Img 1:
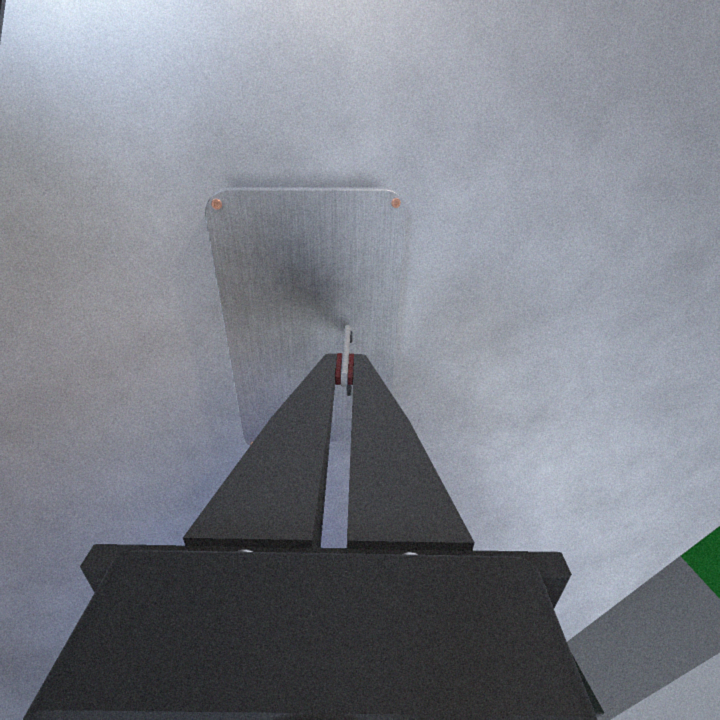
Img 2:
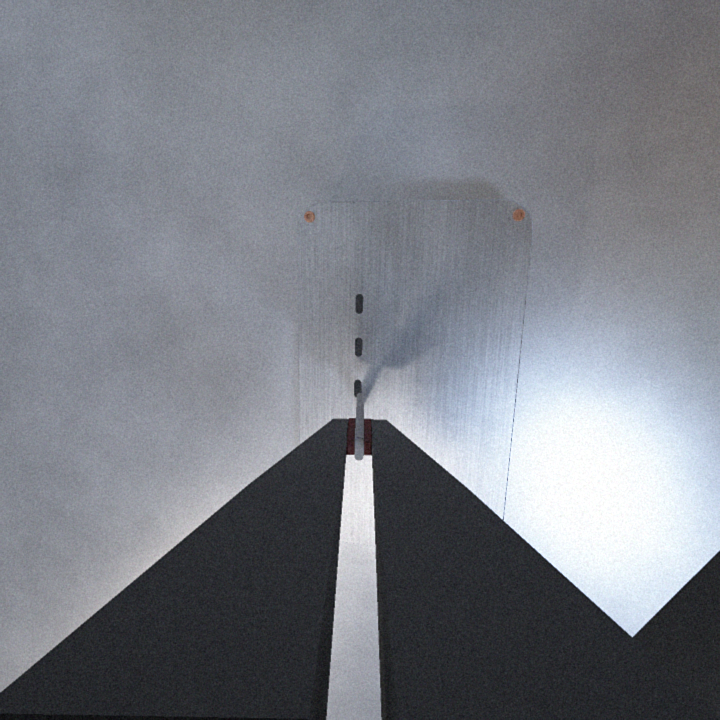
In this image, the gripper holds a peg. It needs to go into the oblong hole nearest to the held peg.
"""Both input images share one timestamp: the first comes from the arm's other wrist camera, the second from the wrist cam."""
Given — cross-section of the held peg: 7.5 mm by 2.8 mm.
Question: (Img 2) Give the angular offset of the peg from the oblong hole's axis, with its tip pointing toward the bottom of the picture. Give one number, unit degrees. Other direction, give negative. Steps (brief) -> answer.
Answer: Tip at [360, 401]
30 mm back along its center line: [359, 430]
If it were straight, that would be at [342, 428]
The difference has a component of 1.3 px toward the bottom of the picture
At about 2.87 px/mm, that's 1.3 / 2.87 = 0.5 mm
Its rear end leans asin(0.5 / 30) = 1° that way, so its tip points toward the top of the picture
=> -1
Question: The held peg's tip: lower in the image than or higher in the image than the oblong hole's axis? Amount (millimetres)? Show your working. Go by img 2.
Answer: Tip at [360, 401], oblong hole at [357, 388]
Gap along the axis ≈ 2.6 mm
Pushed straight in, it lands at [361, 399]
Its miss has a component of 10.9 px toward the bottom of the picture
Scale that way ≈ 2.36 px/mm
Offset = 10.9 / 2.36 = 4.6 mm
=> Lower, 4.6 mm
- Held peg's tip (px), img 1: [347, 331]
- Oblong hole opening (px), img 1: [349, 336]
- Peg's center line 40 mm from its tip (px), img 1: [344, 374]
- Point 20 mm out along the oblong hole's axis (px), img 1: [356, 356]
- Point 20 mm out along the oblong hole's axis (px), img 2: [346, 403]
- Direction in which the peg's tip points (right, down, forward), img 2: [0.00, -0.21, 0.98]
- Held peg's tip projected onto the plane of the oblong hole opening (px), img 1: [346, 329]
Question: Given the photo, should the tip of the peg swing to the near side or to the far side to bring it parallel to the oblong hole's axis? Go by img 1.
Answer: Near side
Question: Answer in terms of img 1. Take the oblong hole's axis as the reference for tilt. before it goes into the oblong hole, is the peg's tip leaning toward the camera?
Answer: no
